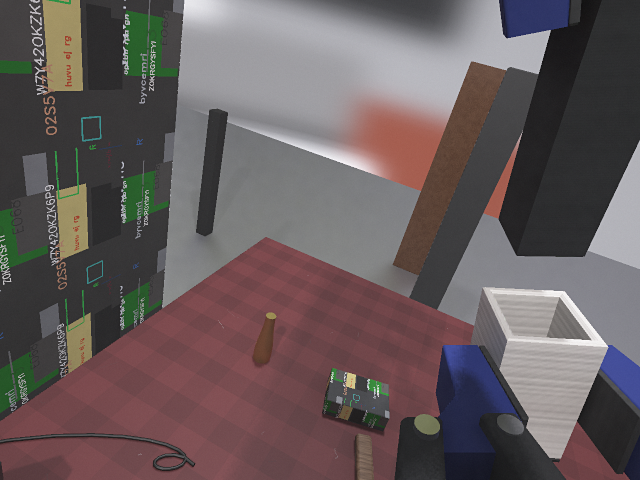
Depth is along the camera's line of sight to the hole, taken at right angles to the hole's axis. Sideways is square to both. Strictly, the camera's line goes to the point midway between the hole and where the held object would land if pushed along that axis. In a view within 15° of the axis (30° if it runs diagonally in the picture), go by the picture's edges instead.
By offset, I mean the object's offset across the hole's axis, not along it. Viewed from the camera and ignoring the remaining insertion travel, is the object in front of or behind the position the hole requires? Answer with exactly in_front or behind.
behind

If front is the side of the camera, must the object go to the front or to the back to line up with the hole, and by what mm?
To the front, 10.4 mm.

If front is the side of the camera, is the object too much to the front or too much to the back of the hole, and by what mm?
Too much to the back, 10.4 mm.

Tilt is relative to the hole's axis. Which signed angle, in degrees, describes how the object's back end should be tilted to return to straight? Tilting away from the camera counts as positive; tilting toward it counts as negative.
+10°

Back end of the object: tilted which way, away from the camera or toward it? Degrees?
Toward the camera, 10°

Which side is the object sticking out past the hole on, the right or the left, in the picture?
left

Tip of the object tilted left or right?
Left
